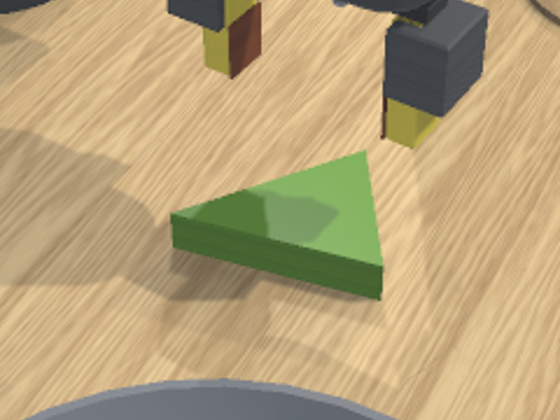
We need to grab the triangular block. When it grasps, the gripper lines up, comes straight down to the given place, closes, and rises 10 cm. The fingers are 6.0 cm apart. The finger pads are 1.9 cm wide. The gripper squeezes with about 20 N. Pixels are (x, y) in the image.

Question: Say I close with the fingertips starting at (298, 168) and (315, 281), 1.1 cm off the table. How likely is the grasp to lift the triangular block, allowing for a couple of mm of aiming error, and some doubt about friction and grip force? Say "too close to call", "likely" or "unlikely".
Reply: likely
